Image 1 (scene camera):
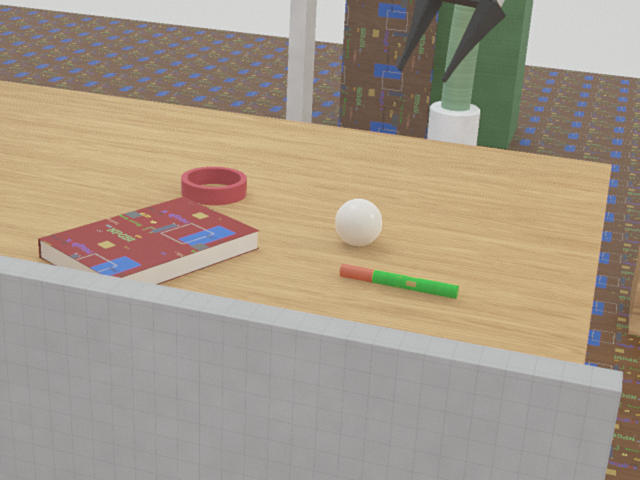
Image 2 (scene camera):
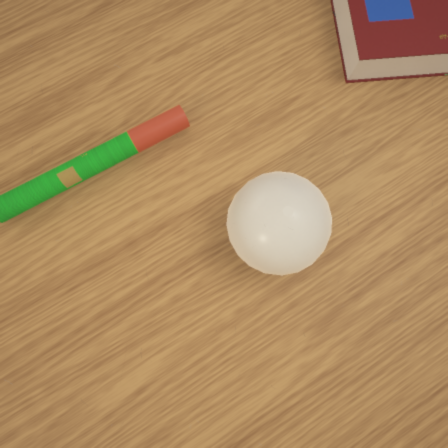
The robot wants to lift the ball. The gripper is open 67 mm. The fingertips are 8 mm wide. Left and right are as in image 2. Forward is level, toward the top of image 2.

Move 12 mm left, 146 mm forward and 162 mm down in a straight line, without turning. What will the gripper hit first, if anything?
Nothing
